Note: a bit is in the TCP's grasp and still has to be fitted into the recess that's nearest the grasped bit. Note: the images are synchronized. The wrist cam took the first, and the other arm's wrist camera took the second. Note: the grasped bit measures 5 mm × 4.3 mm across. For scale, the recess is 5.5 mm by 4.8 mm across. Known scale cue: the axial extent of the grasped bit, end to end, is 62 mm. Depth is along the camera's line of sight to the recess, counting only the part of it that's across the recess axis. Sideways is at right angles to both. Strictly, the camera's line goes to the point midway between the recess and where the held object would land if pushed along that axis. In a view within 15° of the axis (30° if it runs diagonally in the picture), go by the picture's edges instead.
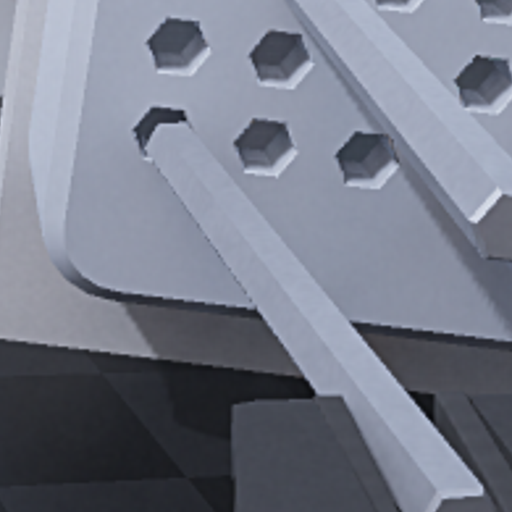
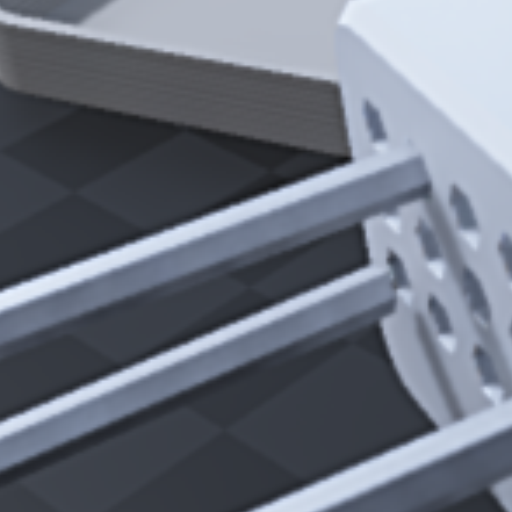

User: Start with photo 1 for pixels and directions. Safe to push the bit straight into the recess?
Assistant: Not yet. Tilt the bit's back end 6° to the left, pivoting on its tip. Turn it 10° clockwise, as seen from its back end. Move the bit 1 mm toward the viewer. Then push it straight in.
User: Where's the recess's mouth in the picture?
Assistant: x=164, y=135
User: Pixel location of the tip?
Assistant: x=171, y=145
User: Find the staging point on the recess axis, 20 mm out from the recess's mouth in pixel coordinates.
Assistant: x=200, y=223
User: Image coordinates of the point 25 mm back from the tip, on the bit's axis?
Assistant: x=254, y=255
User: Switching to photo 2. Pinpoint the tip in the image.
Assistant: x=387, y=287
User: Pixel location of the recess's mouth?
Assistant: x=399, y=276
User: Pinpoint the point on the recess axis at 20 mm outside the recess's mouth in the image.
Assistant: x=202, y=354
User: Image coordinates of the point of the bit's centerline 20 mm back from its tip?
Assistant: x=195, y=370
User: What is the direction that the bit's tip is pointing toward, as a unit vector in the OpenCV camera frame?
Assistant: [0.82, -0.29, 0.49]
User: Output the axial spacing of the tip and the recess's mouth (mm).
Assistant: 2
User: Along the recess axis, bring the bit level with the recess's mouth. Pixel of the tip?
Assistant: x=402, y=281
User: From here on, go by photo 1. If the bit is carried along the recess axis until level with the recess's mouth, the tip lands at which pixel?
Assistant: x=168, y=139
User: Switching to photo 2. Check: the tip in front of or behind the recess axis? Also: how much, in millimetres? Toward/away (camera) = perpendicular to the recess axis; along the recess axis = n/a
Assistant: 0 mm
